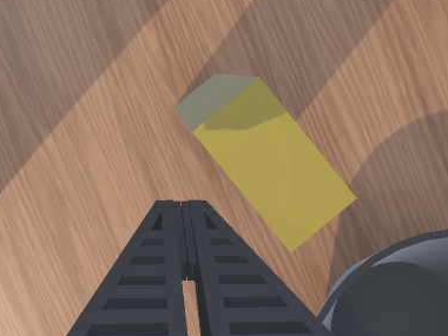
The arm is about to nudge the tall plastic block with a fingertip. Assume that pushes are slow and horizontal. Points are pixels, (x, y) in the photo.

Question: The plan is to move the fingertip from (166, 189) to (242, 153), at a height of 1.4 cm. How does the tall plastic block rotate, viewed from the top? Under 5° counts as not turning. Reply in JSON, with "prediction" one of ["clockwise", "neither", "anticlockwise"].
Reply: {"prediction": "anticlockwise"}

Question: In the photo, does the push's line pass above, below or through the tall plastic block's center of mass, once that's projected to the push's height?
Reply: Below it

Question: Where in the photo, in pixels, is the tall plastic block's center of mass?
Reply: (243, 141)

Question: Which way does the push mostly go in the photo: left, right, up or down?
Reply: right
